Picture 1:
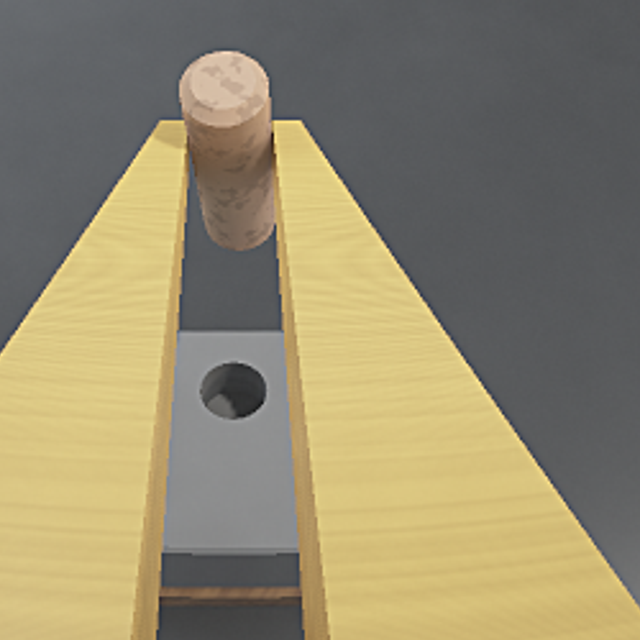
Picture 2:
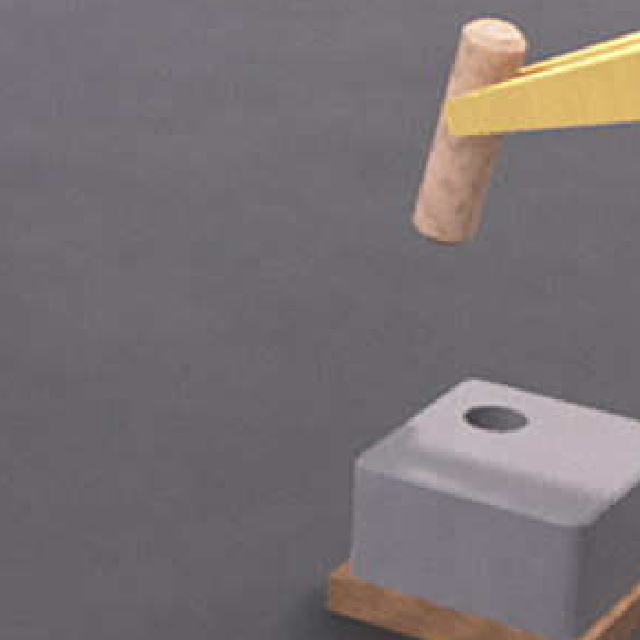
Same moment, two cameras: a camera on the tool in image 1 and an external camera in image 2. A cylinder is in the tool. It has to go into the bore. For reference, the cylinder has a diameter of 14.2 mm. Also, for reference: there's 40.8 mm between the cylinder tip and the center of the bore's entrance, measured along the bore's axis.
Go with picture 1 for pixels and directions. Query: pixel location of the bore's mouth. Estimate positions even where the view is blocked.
(233, 390)
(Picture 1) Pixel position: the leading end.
(240, 222)
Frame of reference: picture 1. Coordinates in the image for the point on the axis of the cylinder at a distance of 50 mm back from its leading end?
(223, 89)
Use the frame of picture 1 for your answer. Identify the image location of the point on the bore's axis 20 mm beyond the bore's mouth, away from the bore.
(232, 346)
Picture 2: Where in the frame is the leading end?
(441, 233)
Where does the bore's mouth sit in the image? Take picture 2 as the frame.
(495, 418)
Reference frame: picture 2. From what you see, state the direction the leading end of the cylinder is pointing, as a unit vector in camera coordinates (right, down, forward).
[-0.18, 0.89, 0.42]
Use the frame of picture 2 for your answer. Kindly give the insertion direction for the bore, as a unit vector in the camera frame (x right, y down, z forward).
[-0.02, 0.96, 0.27]
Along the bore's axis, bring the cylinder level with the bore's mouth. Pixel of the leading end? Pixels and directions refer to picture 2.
(431, 398)
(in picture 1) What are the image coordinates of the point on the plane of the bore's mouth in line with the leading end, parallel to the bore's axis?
(241, 326)
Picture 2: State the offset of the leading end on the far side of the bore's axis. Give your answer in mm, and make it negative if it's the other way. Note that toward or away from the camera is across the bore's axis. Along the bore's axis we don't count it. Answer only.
+8.8
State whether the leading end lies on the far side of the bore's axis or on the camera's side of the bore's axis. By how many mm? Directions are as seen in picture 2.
far side, 8.8 mm
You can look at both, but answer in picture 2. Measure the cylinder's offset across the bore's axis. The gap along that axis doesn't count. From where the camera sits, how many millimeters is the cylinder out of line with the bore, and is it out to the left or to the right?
14.9 mm, to the left
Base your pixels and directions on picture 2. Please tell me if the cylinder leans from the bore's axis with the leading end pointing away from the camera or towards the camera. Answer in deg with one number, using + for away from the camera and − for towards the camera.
+8
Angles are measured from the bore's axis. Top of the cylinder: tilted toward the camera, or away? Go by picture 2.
Toward
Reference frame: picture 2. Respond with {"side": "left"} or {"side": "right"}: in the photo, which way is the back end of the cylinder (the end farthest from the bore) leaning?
{"side": "right"}
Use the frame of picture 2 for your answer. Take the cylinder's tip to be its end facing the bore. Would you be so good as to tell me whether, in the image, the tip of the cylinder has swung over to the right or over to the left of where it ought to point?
It has swung 10° over to the left.
